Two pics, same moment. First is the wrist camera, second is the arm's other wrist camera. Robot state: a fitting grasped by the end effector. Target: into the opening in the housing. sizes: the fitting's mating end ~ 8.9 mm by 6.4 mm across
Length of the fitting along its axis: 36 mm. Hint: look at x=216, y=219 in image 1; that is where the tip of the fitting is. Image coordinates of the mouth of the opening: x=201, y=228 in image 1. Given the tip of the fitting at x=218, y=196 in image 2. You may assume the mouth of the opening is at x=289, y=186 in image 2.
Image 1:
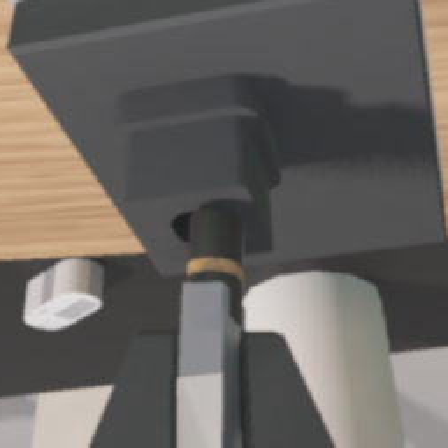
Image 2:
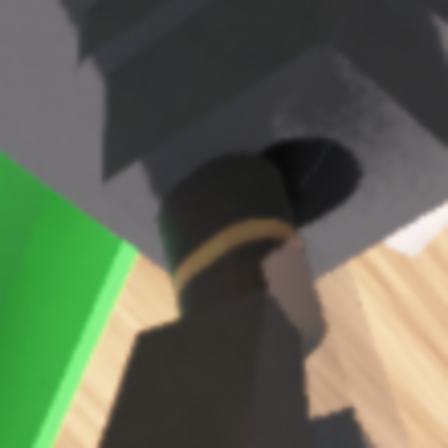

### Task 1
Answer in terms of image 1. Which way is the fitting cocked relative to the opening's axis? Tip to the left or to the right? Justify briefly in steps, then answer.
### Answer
Tip at x=216, y=219
20 mm back along its center line: x=213, y=388
If it were straight, that would be at x=222, y=382
The difference has a component of 8.8 px to the left
At about 8.5 px/mm, that's 8.8 / 8.5 = 1.0 mm
Its rear end leans asin(1.0 / 20) = 3° that way, so its tip points to the right
Final answer: right

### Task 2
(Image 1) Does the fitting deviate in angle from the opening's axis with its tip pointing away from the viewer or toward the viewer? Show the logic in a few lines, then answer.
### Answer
If it were straight, the fitting would be seen about 63° from end-on
It's seen about 72° from end-on
Its rear end leans 72 - 63 = 9° away from the viewer, so its tip points toward the viewer
Final answer: toward

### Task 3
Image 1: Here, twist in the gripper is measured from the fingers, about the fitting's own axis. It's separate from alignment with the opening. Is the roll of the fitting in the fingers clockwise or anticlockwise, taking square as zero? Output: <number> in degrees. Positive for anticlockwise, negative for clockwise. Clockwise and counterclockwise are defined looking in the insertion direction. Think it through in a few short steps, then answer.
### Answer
Across its tip, its midline runs from x=194, y=220 to x=239, y=217
Square in the fingers, that would run from x=194, y=217 to x=239, y=220
So it's rolled about 16° anticlockwise
Final answer: 16

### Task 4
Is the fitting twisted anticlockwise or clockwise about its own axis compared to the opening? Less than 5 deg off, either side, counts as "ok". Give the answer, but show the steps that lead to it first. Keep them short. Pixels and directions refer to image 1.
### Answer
Across its tip, its midline runs from x=194, y=220 to x=239, y=217
Matched to the opening, that would run from x=194, y=220 to x=239, y=217
So it's rolled about 0°
Final answer: ok

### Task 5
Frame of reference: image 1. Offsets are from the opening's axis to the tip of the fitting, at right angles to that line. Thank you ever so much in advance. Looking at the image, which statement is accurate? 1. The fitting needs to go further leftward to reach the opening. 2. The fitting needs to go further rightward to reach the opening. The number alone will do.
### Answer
1

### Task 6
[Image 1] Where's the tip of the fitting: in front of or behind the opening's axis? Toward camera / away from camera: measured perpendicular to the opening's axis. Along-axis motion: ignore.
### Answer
in front

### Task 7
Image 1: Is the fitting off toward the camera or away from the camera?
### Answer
toward the camera
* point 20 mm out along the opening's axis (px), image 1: x=204, y=387
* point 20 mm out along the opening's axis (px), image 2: x=314, y=444
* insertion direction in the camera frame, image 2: [-0.03, -0.60, 0.80]
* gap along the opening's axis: 0.8 mm
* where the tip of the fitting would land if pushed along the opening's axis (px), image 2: x=218, y=187
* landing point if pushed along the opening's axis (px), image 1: x=216, y=213

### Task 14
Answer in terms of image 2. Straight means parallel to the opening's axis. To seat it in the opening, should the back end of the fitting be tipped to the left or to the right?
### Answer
left
